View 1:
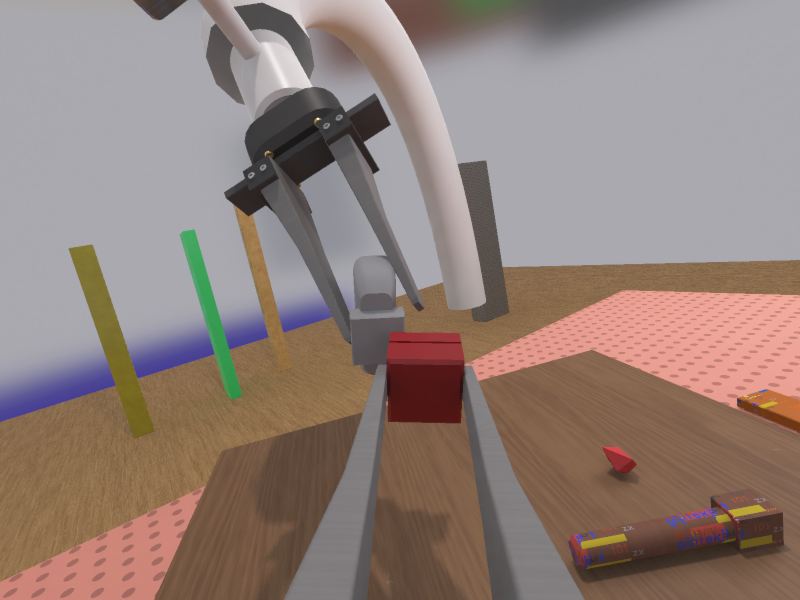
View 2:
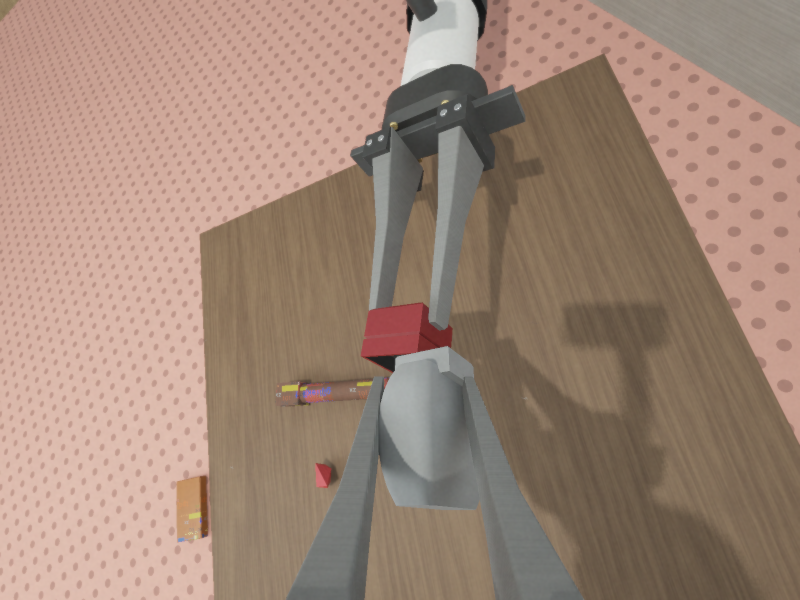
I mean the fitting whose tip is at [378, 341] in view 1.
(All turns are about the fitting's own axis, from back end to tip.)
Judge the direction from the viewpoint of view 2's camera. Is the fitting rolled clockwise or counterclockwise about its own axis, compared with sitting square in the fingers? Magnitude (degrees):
Counterclockwise, 30°
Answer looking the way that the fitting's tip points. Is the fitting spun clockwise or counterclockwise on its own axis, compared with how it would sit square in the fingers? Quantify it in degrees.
Counterclockwise, 30°
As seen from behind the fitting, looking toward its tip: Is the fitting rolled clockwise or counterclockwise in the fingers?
Counterclockwise
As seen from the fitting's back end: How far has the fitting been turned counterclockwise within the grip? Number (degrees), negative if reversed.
30
